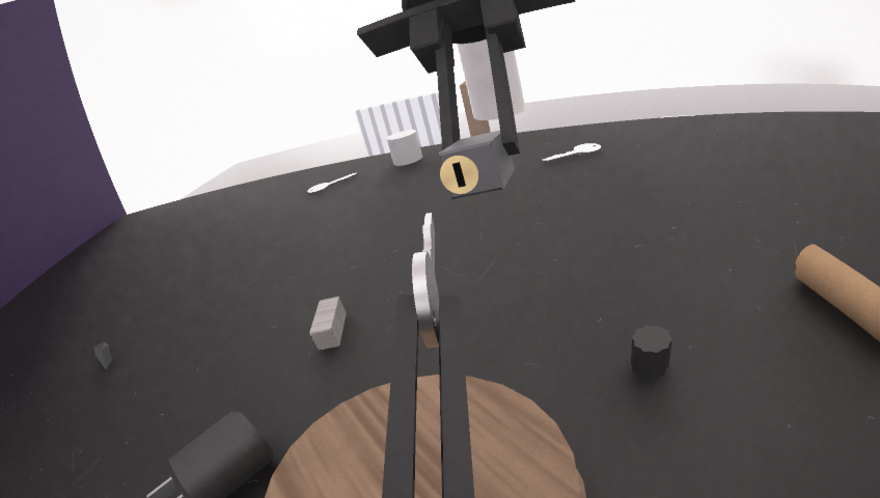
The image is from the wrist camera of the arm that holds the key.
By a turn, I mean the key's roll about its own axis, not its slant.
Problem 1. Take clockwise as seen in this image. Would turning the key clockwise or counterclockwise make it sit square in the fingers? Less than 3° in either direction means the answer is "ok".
Clockwise

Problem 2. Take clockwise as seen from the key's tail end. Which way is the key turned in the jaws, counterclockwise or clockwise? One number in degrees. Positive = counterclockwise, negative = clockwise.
11
